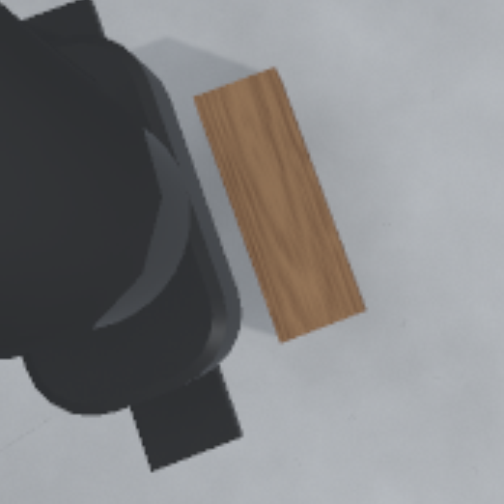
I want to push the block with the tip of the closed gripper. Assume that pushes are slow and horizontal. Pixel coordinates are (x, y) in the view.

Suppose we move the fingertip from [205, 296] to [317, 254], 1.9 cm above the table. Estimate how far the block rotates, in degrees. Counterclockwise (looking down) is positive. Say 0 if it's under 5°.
34

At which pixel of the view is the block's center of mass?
[281, 204]

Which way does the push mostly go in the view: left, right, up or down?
right
